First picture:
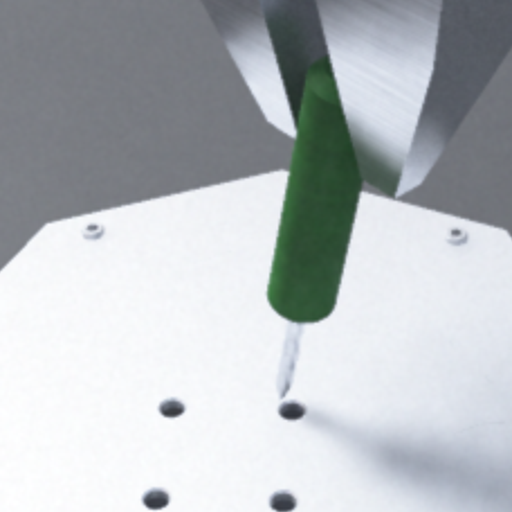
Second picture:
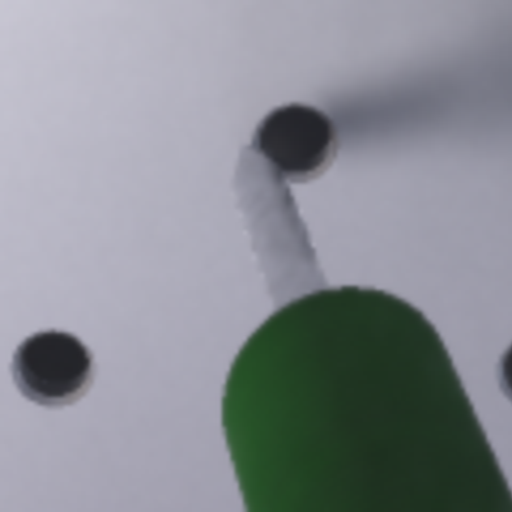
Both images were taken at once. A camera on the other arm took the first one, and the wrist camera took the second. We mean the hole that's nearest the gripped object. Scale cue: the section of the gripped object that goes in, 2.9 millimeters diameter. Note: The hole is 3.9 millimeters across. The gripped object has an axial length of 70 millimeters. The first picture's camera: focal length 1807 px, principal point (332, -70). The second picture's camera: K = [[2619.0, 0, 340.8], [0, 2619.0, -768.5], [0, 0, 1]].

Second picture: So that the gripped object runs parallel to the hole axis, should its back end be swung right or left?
left
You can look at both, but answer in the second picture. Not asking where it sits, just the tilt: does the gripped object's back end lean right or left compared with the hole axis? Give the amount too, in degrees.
right, 13 degrees
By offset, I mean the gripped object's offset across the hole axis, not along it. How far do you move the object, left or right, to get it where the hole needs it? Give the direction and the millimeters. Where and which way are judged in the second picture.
2.7 mm right
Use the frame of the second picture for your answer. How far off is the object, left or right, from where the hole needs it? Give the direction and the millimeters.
2.7 mm left
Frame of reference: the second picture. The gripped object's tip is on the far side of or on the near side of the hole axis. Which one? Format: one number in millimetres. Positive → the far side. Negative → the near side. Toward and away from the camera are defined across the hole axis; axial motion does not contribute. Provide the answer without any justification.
+0.3
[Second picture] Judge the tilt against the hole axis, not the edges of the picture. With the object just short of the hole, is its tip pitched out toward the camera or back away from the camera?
Back away from the camera
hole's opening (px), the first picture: (292, 409)
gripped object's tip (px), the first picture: (280, 400)
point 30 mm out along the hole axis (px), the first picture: (286, 256)
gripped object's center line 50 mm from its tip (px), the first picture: (326, 173)
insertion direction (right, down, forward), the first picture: [0.02, 0.88, 0.48]
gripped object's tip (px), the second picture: (244, 146)
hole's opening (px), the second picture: (295, 143)
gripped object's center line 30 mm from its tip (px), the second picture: (365, 472)
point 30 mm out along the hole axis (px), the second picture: (274, 494)
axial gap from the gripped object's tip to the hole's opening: 0.2 mm
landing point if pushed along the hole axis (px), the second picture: (245, 144)
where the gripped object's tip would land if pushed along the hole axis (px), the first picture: (280, 401)
